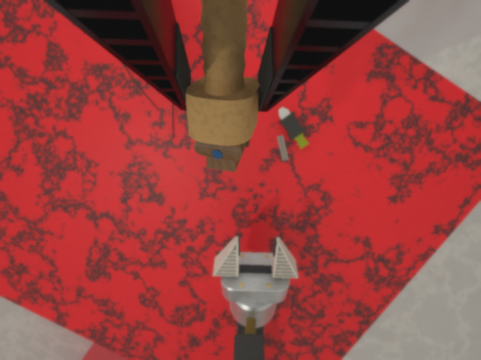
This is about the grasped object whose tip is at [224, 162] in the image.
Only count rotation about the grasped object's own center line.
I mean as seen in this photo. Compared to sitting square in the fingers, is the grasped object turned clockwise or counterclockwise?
clockwise
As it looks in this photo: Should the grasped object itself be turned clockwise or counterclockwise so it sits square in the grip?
counterclockwise
